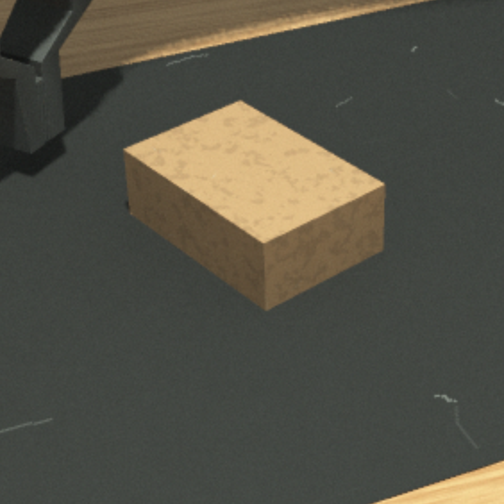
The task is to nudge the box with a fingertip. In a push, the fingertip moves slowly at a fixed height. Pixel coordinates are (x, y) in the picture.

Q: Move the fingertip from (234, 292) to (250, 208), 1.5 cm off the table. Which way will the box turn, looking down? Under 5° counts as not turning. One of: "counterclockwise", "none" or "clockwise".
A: counterclockwise
